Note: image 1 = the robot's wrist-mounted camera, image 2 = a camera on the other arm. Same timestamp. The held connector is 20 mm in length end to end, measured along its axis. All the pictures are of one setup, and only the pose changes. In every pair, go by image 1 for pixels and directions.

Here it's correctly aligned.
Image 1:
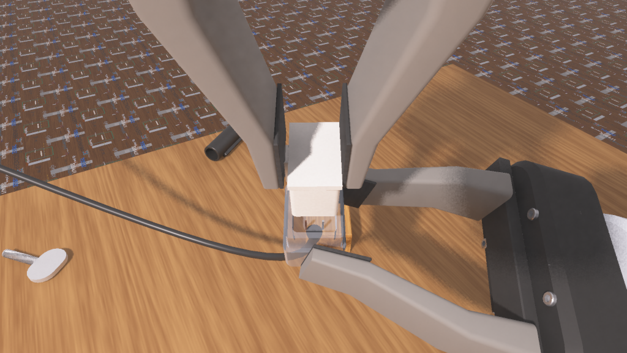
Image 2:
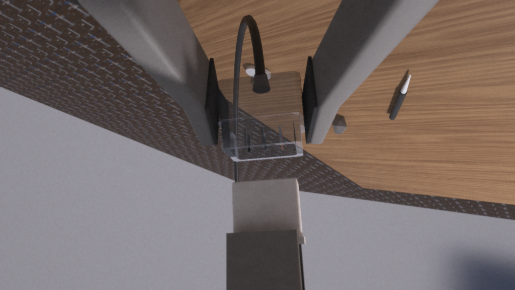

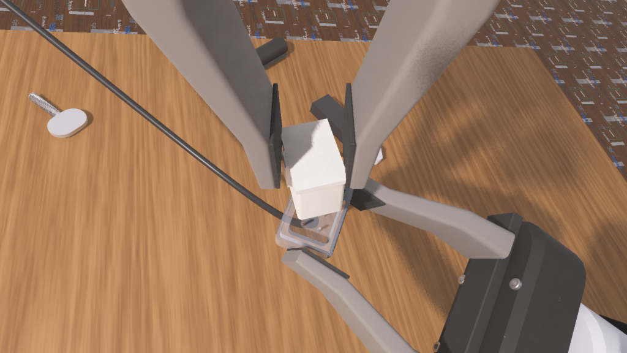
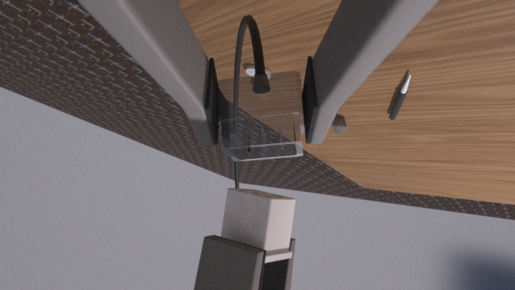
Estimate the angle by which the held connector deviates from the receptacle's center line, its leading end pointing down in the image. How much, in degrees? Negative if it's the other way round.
15.8
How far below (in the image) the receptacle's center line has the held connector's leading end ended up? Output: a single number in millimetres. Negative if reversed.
-4
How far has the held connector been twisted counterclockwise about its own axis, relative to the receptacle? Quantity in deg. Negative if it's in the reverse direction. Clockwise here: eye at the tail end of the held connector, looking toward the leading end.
33.6
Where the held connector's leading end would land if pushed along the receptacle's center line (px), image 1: (308, 197)
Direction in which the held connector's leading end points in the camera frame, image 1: [0.00, 0.53, 0.85]

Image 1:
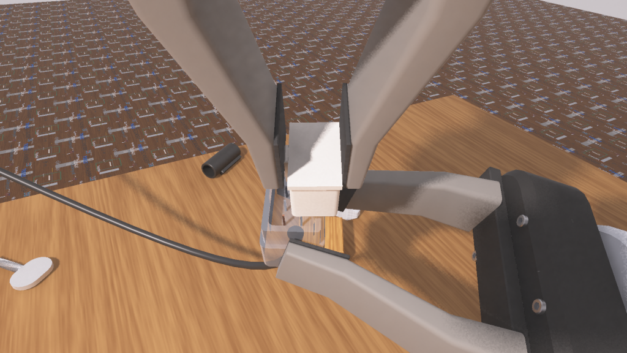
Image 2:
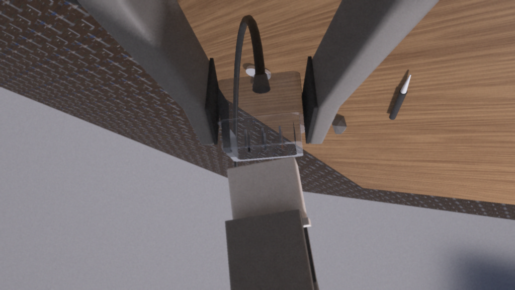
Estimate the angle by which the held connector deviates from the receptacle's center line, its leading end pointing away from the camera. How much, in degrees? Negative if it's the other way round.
5.3
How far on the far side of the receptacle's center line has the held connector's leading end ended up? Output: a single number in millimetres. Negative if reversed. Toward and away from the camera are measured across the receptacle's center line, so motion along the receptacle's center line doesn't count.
-1
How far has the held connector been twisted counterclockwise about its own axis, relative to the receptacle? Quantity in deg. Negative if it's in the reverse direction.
2.0
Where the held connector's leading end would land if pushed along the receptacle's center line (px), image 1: (314, 199)
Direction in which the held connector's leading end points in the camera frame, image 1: [0.00, 0.53, 0.85]
